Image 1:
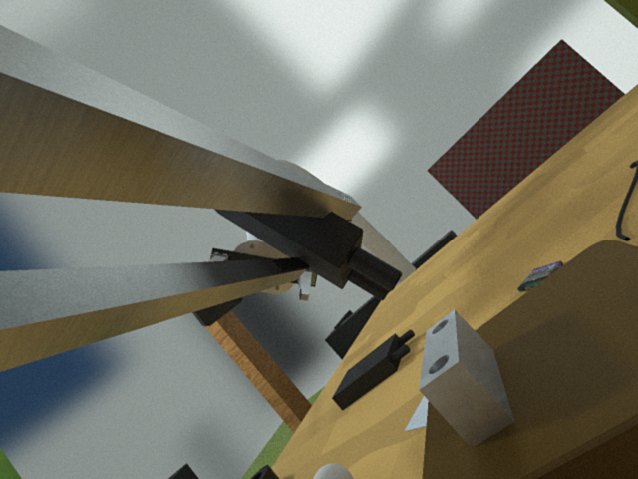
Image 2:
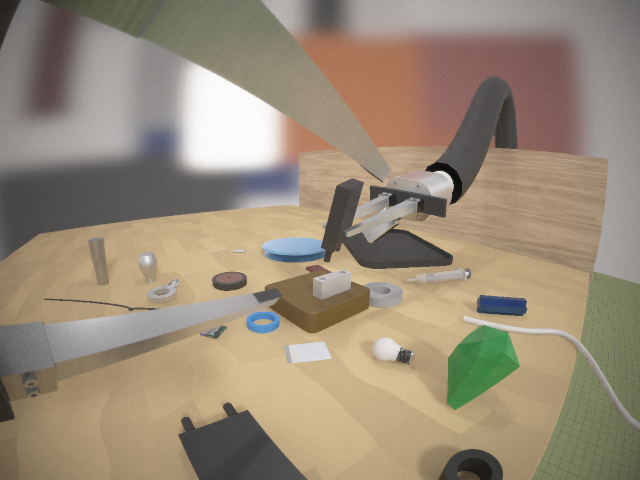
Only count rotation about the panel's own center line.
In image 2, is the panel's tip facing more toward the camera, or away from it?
Away
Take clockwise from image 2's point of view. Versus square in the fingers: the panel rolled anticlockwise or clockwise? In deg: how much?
27° anticlockwise
